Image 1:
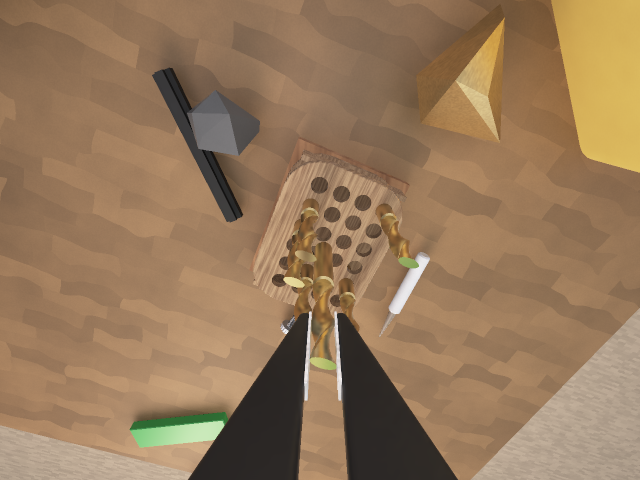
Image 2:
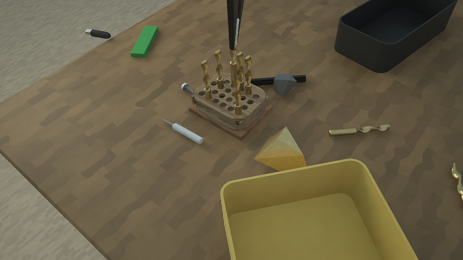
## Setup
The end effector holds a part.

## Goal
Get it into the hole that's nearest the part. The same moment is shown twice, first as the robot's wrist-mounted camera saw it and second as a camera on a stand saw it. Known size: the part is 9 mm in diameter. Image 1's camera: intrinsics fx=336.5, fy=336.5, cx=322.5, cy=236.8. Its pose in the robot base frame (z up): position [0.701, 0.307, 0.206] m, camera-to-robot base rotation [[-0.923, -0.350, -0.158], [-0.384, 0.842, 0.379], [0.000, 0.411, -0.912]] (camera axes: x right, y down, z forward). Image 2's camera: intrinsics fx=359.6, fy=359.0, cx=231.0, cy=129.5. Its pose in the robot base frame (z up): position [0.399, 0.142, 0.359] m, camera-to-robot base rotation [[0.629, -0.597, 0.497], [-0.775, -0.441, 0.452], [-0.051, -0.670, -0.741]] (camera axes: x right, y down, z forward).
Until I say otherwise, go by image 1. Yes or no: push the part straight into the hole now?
Yes. It's lined up and straight, so push it straight in.
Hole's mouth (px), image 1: (323, 234)
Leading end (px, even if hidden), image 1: (323, 249)
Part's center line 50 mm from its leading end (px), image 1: (323, 307)
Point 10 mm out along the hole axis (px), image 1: (323, 241)
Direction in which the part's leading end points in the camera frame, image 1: [0.00, -0.41, 0.91]
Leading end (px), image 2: (234, 83)
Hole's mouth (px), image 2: (235, 94)
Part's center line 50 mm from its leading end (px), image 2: (232, 51)
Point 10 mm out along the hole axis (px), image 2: (234, 88)
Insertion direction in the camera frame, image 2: [0.05, 0.67, 0.74]
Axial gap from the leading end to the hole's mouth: 19 mm
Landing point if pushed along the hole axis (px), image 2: (235, 94)
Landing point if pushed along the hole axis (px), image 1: (323, 234)
